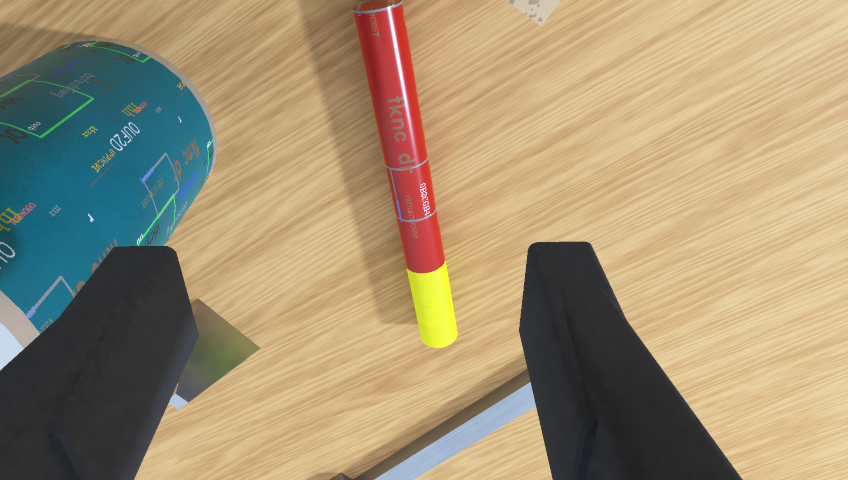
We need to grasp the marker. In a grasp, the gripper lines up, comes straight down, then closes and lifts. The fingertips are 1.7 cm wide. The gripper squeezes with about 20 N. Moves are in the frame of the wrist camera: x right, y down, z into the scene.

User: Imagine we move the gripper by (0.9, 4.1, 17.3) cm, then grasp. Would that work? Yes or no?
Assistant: No
